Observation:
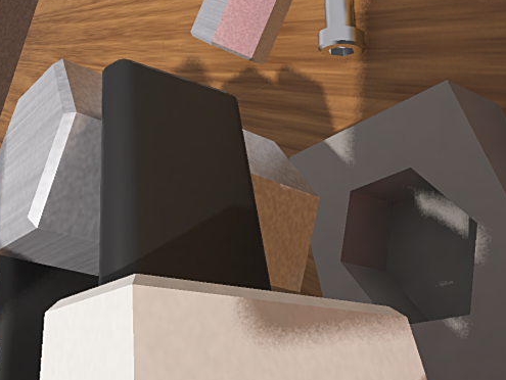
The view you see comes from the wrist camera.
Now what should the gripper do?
Swing the held peg's back end 3° down in the image, pivoting on its tip. Move the held peg 2 mm up in the image and 5 mm toward the camera. Then guide it straight in.
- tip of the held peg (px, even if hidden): (260, 221)
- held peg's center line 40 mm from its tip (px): (65, 162)
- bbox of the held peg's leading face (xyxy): [214, 153, 316, 297]
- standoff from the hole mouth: 32 mm
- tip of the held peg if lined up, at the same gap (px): (283, 215)
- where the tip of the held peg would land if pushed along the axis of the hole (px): (376, 249)
